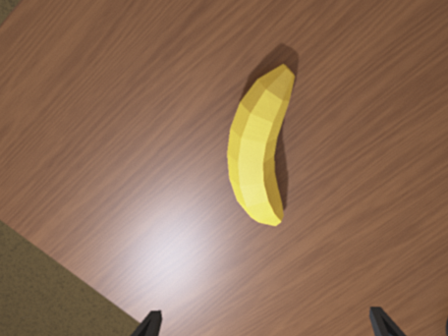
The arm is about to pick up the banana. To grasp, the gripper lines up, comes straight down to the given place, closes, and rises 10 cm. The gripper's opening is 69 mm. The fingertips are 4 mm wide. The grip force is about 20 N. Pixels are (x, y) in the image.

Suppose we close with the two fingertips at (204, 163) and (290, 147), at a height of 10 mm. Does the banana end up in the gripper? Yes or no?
Yes
